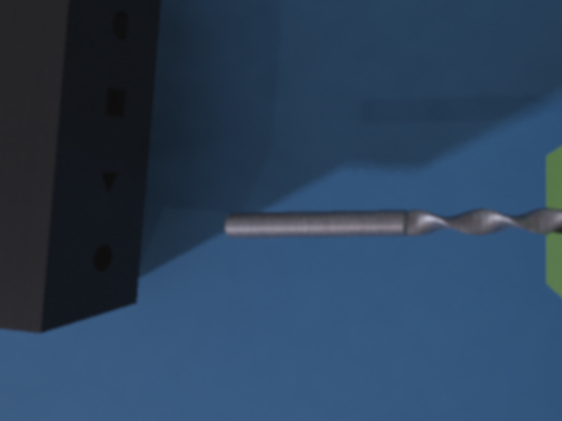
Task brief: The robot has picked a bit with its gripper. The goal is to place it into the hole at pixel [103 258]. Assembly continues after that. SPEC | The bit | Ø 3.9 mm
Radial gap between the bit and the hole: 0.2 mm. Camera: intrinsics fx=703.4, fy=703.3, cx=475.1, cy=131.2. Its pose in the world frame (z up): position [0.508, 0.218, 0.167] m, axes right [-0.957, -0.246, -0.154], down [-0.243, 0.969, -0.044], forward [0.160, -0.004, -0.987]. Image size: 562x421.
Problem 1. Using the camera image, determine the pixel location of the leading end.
(229, 225)

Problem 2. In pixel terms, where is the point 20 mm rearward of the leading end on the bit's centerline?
(357, 223)

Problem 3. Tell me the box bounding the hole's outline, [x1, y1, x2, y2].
[93, 244, 112, 272]

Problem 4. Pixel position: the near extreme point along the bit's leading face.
(223, 224)

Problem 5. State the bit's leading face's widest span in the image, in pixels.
26 px

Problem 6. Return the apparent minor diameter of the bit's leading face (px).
12 px

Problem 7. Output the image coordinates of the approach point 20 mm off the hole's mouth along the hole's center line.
(223, 269)

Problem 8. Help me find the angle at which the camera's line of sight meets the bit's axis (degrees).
63°

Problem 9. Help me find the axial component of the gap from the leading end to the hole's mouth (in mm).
20.2 mm

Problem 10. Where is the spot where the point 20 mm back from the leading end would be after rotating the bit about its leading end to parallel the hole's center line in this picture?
(356, 236)

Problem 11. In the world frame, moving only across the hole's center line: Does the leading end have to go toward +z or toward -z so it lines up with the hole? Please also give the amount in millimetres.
+z, 0.4 mm

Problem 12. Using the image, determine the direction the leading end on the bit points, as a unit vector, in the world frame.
[0.96, 0.27, 0.01]

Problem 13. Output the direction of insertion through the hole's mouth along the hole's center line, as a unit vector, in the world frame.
[0.98, 0.19, 0.00]

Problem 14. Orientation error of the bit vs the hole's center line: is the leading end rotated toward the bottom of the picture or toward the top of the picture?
down

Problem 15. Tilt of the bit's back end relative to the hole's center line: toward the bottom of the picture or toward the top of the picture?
up

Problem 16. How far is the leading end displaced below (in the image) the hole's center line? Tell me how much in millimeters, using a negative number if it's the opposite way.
-6.6

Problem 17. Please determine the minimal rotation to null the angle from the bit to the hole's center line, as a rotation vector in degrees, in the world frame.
[0, 1, -5]

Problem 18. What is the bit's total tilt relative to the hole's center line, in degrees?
5°
